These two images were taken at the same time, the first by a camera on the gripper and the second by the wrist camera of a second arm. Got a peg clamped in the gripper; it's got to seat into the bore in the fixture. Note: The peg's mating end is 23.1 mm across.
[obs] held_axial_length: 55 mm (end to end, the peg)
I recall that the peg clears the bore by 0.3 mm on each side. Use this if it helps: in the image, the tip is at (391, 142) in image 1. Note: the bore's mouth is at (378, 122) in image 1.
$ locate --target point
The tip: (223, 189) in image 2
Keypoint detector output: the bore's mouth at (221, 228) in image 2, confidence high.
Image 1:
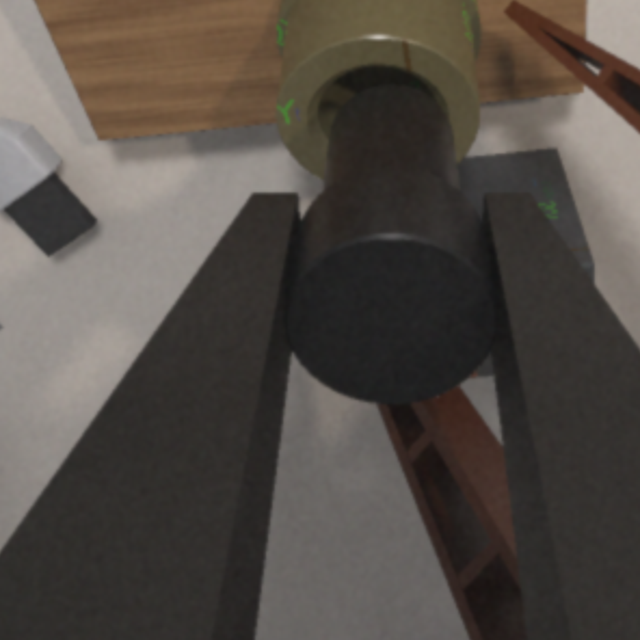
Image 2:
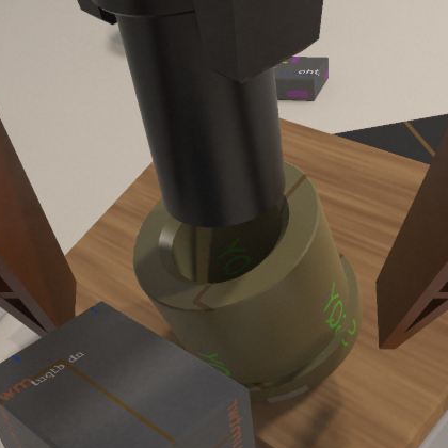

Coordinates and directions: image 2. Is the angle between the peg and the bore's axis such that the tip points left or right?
left
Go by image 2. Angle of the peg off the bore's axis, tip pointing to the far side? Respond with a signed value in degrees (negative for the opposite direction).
-6
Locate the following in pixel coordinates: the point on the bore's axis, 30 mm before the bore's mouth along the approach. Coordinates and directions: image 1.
(377, 235)
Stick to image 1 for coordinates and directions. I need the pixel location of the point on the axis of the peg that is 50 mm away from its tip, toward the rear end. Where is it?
(391, 302)
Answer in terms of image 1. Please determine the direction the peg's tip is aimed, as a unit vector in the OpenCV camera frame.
[0.00, -0.53, 0.85]
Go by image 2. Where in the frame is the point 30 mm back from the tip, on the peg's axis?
(193, 20)
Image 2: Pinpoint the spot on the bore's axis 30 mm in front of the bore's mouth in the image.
(158, 105)
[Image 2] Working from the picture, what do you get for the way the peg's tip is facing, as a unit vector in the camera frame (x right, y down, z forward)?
[0.15, 0.63, 0.76]
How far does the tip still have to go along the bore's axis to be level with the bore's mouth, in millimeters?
9.4 mm
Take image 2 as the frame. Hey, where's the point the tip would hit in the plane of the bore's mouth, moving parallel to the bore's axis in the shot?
(240, 223)
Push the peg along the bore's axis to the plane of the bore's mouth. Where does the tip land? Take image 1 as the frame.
(391, 109)
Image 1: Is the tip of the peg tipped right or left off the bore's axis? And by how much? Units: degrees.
0°
